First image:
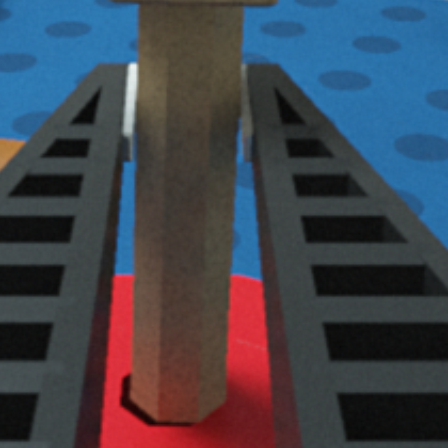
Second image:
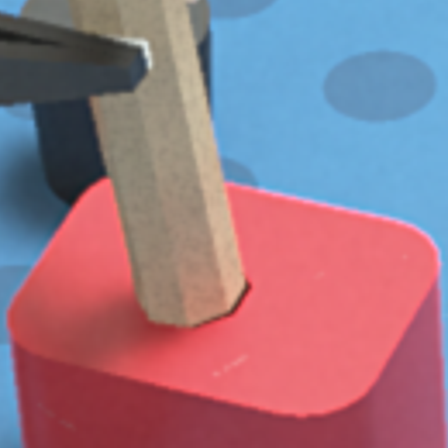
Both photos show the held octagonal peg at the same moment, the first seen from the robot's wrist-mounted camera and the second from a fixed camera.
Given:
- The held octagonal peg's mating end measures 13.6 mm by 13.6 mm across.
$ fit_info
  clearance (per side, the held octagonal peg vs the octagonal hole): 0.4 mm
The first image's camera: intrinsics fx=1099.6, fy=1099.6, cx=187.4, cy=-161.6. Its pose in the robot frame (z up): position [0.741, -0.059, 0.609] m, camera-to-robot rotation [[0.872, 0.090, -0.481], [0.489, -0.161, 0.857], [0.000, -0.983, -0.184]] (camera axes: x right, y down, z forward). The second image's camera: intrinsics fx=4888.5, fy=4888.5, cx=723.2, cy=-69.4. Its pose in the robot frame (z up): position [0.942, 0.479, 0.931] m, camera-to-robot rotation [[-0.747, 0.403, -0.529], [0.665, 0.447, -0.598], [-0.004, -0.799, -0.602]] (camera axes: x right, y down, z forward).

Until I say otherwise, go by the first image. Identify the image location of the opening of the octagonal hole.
(170, 391)

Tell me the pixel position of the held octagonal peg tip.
(178, 385)

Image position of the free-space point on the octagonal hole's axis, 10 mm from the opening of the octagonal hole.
(169, 329)

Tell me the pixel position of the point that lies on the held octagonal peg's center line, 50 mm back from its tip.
(188, 74)

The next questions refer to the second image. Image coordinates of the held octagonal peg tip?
(190, 290)

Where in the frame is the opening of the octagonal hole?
(194, 289)

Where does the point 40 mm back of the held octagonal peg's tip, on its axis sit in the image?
(138, 55)

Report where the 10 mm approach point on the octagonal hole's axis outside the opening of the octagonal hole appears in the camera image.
(188, 232)

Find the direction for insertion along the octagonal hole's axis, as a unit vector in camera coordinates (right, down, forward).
[0.00, 0.80, 0.60]

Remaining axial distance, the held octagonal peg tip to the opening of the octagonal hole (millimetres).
0.9 mm

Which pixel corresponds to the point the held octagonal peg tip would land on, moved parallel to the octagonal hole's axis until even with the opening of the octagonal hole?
(191, 295)

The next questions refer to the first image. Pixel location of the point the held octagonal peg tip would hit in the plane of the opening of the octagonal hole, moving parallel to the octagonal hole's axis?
(178, 390)

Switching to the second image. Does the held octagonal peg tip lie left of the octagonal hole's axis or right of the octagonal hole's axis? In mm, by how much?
left, 0.4 mm

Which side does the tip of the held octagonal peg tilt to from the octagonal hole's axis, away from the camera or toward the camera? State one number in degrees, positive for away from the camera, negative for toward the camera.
-1

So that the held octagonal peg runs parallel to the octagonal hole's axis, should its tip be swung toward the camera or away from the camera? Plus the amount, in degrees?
away, 1°

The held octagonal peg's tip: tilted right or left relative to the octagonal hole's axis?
right

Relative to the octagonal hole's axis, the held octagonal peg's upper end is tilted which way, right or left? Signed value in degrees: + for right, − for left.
-5

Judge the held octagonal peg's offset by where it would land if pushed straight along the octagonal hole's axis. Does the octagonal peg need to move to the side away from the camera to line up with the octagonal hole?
Yes

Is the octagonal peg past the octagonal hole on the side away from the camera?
No

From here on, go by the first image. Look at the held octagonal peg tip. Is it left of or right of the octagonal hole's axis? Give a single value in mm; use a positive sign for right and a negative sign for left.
1.2

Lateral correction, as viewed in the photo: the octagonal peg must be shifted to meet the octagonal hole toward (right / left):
Left
